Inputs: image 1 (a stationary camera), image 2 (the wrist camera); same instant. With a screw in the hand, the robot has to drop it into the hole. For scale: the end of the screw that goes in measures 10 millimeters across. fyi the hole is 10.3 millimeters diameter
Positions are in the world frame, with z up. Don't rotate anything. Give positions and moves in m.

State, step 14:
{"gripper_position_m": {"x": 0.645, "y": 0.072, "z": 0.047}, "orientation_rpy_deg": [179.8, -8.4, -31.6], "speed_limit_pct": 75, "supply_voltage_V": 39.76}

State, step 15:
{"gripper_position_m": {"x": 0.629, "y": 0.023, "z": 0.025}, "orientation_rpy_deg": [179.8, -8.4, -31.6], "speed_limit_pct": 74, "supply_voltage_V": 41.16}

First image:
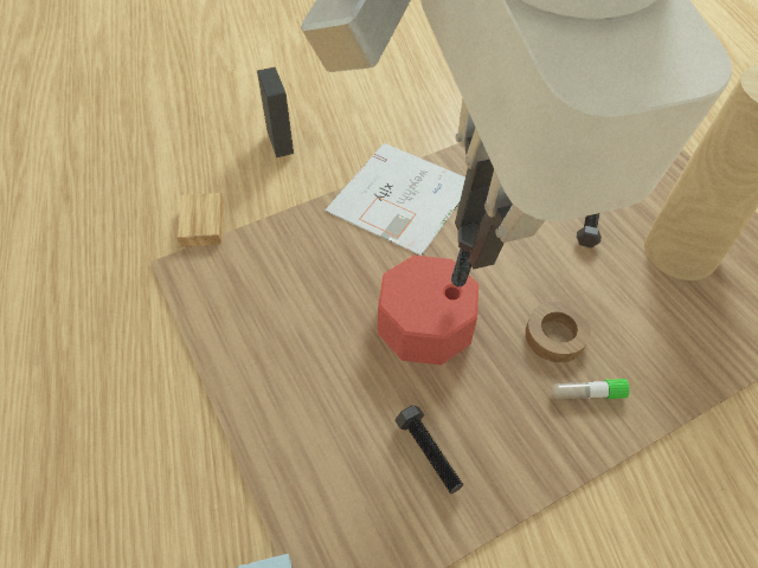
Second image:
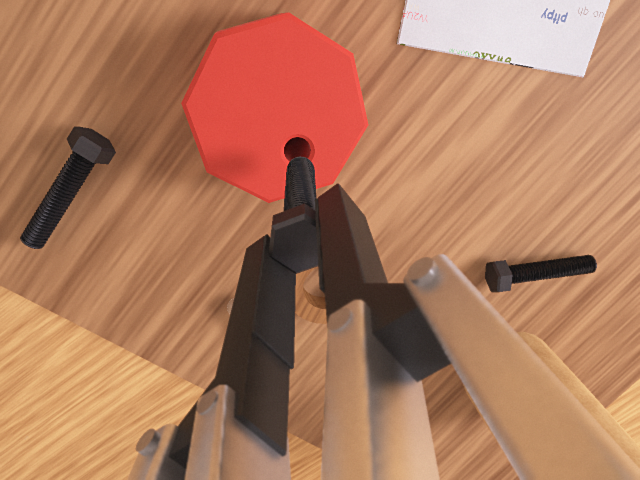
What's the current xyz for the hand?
{"x": 0.629, "y": 0.023, "z": 0.025}
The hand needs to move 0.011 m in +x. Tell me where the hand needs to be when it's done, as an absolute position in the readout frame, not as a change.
{"x": 0.640, "y": 0.023, "z": 0.025}
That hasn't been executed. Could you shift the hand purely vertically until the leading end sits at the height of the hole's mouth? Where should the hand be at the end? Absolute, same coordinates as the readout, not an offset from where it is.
{"x": 0.629, "y": 0.023, "z": 0.010}
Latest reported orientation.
[179.8, -8.4, -31.6]
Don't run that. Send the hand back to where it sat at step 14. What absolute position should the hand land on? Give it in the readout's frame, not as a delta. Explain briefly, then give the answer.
Now at {"x": 0.629, "y": 0.023, "z": 0.025}
Move by {"x": 0.016, "y": 0.049, "z": 0.022}
x: 0.629 + 0.016 = 0.645
y: 0.023 + 0.049 = 0.072
z: 0.025 + 0.022 = 0.047
Final answer: {"x": 0.645, "y": 0.072, "z": 0.047}
